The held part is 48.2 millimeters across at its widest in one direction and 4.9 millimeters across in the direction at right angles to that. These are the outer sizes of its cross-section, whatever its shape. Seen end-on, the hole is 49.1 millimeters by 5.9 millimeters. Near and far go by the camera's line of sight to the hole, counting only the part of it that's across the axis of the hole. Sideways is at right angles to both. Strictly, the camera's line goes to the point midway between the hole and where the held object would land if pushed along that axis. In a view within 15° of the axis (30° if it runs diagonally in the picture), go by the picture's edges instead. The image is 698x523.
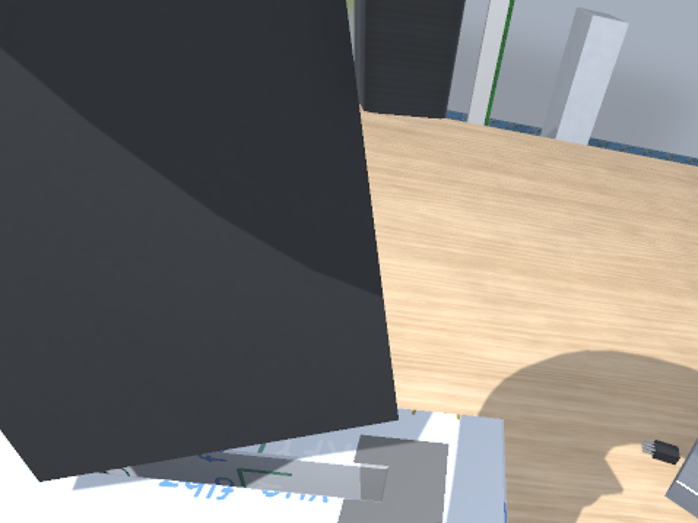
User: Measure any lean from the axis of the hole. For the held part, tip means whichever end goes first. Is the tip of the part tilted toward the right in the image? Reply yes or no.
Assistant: yes

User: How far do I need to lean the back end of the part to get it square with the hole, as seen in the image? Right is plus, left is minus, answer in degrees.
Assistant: 3.5°

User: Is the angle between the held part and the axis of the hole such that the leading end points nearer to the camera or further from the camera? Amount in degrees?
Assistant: nearer, 7.9 degrees

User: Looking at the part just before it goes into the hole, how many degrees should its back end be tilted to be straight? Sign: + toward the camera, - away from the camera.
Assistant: +7.9°

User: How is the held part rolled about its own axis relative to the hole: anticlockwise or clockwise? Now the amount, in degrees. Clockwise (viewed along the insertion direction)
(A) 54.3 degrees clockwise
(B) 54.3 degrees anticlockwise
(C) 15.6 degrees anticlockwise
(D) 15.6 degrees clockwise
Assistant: C

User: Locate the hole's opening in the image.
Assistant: (223, 467)

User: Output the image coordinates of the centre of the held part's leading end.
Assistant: (232, 438)

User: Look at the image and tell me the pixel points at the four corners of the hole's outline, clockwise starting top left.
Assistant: (73, 435), (386, 467), (380, 499), (47, 466)

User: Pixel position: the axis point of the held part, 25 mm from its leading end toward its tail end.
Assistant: (170, 283)

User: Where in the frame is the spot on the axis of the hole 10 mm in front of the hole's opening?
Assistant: (208, 422)

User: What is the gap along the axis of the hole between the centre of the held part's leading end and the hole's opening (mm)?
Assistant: 6.6 mm

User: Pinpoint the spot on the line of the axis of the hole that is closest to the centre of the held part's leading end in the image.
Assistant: (213, 438)

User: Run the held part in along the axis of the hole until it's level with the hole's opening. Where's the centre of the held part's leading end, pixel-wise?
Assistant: (240, 466)

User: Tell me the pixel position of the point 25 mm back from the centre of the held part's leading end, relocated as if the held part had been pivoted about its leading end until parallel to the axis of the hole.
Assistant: (189, 293)

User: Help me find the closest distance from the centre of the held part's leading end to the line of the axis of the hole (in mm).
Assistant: 2.5 mm
